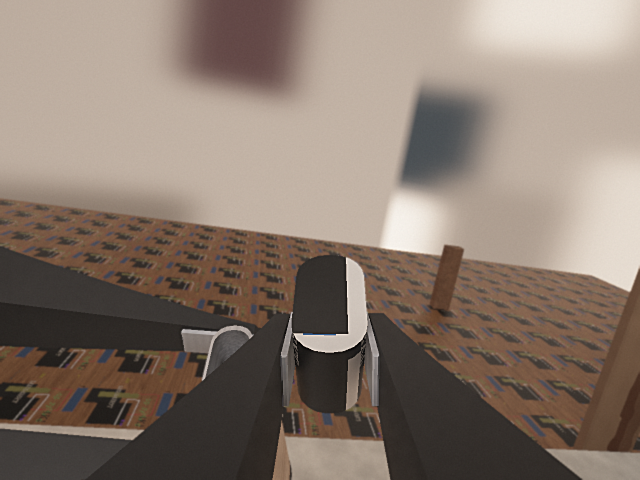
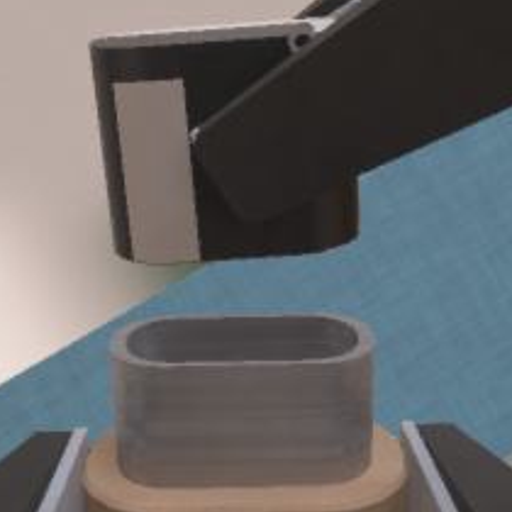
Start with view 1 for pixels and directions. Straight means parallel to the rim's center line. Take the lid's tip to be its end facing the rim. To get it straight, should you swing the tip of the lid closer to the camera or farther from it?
farther
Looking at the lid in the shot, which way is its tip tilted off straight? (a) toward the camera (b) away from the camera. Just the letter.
a
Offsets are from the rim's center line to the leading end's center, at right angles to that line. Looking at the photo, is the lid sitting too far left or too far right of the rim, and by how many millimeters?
Too far right, 30.3 mm
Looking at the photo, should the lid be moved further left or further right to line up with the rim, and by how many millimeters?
Further left, 30.3 mm
